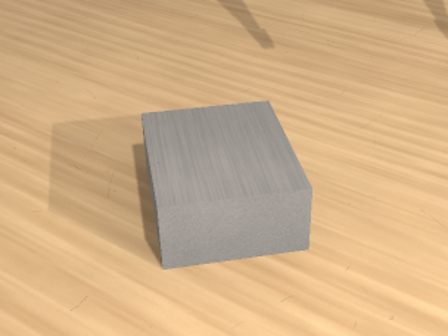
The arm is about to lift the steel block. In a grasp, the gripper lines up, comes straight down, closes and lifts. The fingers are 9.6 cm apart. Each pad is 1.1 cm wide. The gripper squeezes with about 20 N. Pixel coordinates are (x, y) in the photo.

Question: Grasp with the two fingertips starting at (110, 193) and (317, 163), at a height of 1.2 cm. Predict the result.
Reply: It's held firmly, and lifts cleanly.
